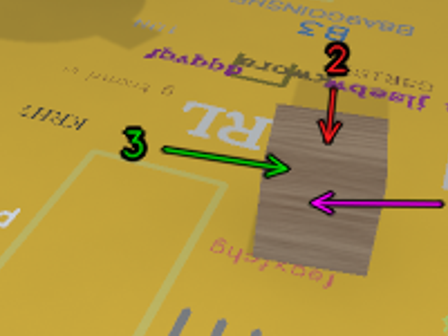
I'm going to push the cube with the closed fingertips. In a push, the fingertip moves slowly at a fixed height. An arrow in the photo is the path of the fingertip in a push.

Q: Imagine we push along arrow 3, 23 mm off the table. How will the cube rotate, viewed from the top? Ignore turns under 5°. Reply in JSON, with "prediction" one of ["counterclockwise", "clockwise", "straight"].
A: {"prediction": "counterclockwise"}
